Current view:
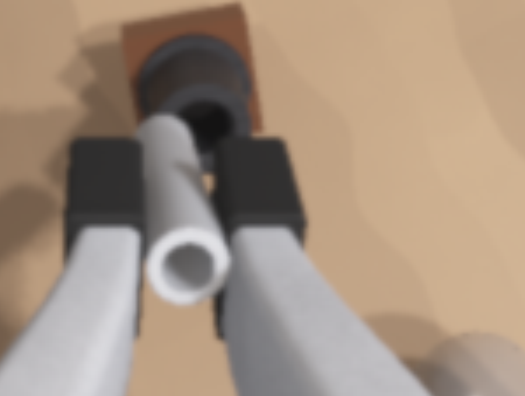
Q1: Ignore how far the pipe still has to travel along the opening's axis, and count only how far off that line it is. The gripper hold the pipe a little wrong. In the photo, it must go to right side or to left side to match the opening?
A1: Right side

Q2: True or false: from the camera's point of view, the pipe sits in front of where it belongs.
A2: True

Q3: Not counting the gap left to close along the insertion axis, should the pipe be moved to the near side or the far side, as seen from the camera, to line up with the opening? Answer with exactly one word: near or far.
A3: far

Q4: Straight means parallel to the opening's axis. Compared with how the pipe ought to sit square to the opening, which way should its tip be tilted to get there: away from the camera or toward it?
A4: Toward it

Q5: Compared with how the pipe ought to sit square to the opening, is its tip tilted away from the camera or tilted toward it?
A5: Away from the camera

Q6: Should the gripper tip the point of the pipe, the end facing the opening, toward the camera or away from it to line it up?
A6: Toward the camera

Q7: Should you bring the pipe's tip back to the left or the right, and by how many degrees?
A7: The right, 2°

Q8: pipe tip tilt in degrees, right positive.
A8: -2

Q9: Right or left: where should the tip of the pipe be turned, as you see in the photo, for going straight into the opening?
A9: right
